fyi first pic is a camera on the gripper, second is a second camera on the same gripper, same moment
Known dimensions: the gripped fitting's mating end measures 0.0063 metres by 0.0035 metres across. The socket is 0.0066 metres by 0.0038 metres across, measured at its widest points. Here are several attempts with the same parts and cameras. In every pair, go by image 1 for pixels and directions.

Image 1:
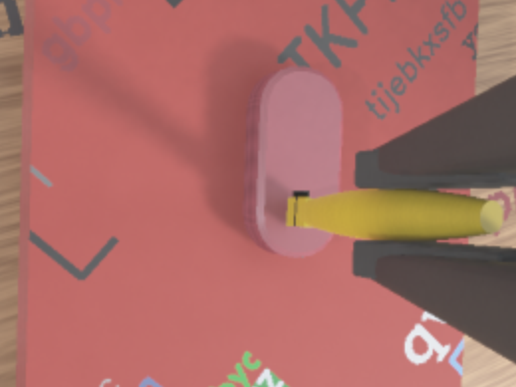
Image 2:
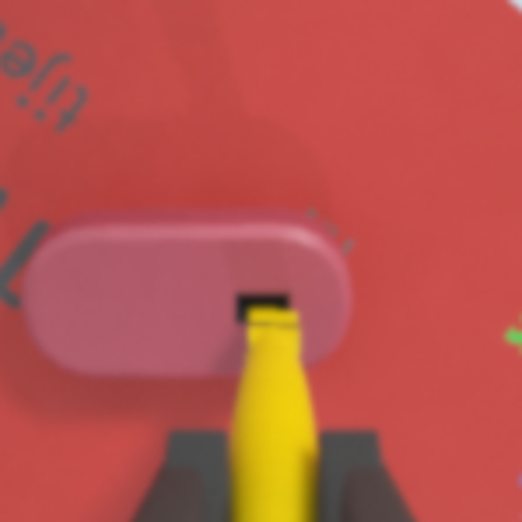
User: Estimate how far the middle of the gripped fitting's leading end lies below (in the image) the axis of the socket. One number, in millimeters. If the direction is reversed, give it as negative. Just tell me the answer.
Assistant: 1.5
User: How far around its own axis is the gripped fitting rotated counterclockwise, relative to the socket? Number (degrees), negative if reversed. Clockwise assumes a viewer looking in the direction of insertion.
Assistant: -3
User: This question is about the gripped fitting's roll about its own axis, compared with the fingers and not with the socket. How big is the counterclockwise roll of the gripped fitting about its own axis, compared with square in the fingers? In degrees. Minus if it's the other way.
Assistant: -3
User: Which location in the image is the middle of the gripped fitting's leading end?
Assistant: (293, 212)
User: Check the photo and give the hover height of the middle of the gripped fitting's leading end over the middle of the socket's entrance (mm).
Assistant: 0.3

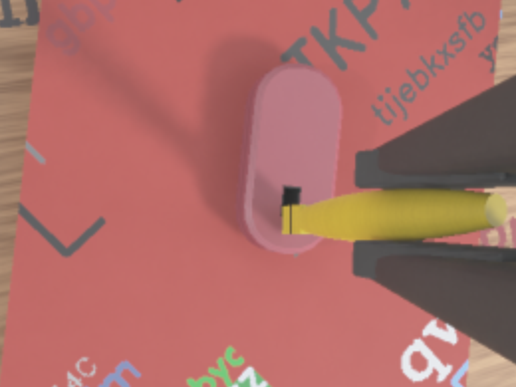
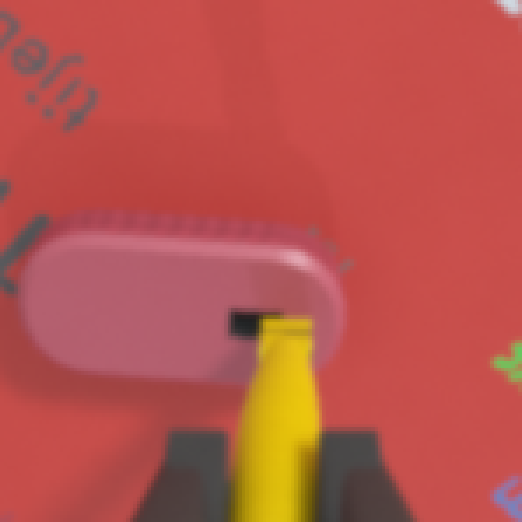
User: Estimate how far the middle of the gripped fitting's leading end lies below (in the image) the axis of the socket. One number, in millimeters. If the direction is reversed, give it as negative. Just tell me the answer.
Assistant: 4.3
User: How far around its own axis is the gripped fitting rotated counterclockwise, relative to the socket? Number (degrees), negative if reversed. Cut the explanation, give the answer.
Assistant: 5
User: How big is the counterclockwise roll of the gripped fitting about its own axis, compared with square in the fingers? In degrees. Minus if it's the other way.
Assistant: 0
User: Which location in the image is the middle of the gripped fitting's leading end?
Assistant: (289, 220)
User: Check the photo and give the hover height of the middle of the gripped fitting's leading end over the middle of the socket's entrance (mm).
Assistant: 0.4

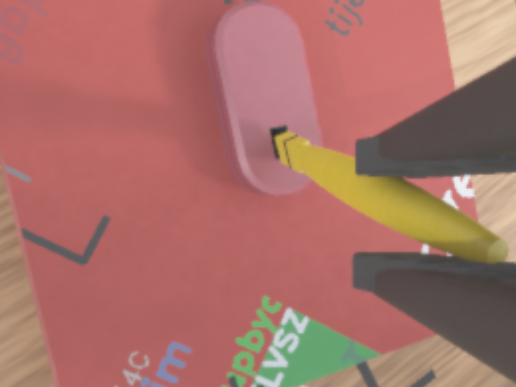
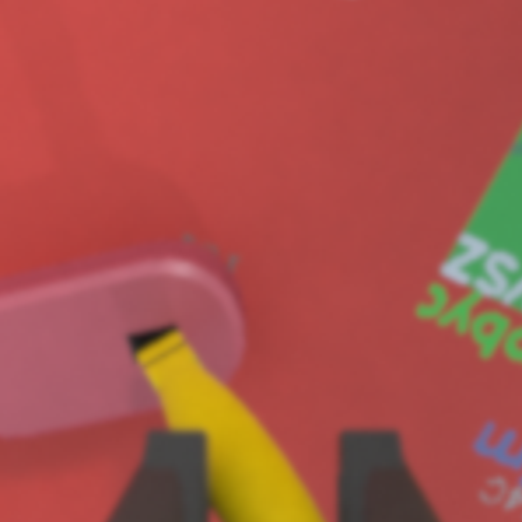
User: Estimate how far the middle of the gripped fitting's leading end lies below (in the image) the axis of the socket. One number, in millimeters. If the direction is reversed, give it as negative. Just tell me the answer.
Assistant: 1.1
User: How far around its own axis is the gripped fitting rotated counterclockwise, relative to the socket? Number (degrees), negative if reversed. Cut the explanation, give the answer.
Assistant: 11
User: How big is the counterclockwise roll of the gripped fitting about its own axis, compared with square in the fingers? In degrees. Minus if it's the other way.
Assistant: 26
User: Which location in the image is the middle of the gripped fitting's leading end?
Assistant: (284, 146)
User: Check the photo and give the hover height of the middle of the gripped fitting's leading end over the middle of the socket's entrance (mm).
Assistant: 2.4

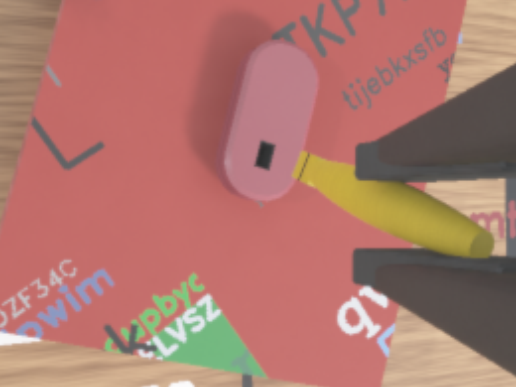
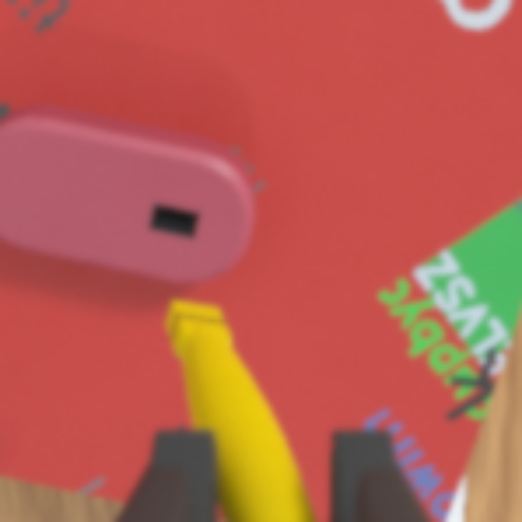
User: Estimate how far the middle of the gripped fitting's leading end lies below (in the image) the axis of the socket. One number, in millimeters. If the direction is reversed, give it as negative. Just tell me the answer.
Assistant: 3.8
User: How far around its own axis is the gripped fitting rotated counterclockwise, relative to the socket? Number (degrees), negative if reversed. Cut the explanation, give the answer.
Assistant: -3
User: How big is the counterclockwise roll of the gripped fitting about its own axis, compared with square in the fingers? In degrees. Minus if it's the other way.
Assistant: -17
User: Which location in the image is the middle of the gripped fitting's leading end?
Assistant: (302, 165)
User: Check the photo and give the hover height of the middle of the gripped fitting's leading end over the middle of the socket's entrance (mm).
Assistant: 28.6

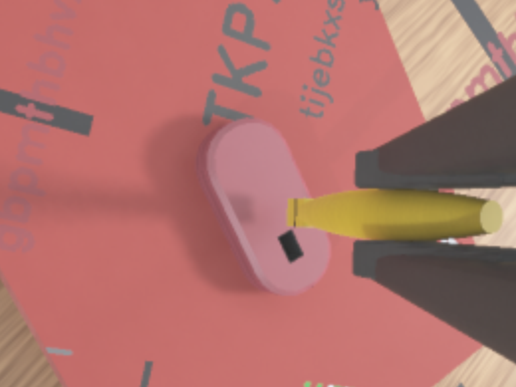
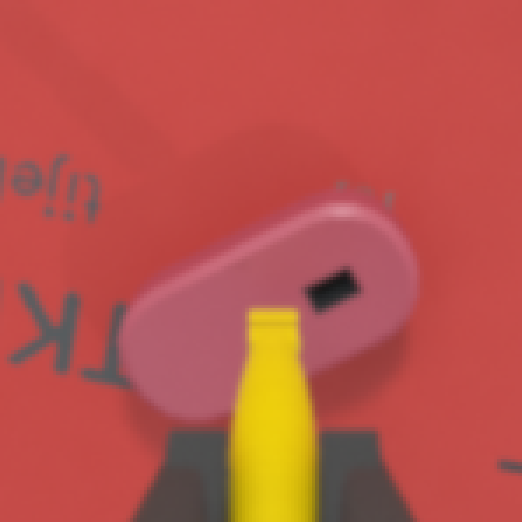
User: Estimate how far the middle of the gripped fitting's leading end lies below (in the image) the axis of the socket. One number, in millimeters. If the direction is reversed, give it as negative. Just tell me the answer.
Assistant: -7.8
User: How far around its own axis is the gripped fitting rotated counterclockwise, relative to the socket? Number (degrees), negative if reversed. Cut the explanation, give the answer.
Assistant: -28
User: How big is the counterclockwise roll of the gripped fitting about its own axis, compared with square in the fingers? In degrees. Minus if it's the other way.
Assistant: 0
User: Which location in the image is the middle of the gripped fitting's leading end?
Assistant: (293, 212)
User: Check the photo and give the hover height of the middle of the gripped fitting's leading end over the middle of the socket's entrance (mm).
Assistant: 5.8

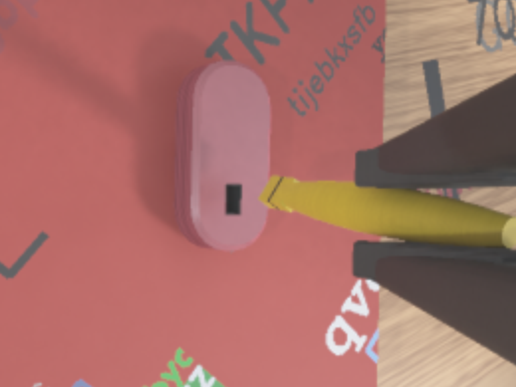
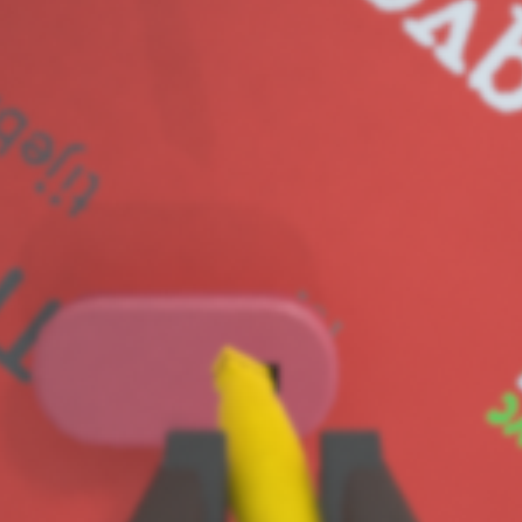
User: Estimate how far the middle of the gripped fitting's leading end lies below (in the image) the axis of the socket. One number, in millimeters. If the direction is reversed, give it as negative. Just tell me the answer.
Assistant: -1.8
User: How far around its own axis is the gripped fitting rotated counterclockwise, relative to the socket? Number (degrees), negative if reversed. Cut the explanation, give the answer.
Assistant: -31
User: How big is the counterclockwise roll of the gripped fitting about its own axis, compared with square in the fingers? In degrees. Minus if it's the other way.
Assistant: -31
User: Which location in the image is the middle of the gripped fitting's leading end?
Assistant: (269, 191)
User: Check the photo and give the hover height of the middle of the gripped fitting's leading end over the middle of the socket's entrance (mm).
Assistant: 9.0
